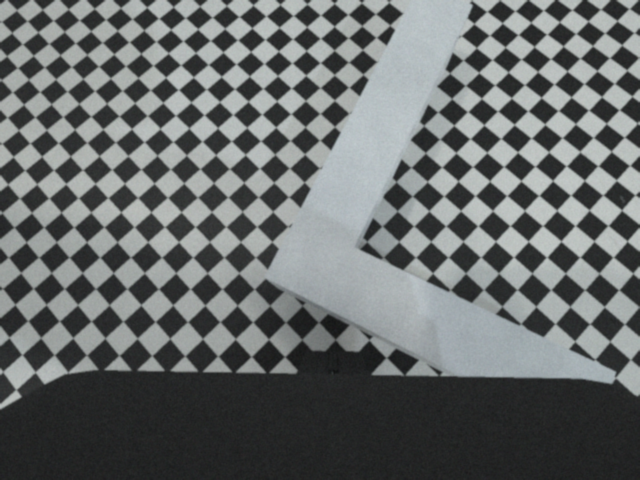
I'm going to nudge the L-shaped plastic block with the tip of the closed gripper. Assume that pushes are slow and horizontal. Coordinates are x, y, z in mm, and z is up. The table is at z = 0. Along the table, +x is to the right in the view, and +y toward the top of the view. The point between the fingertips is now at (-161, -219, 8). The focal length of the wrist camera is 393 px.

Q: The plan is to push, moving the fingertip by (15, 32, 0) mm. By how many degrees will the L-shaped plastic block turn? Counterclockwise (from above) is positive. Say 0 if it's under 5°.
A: 0
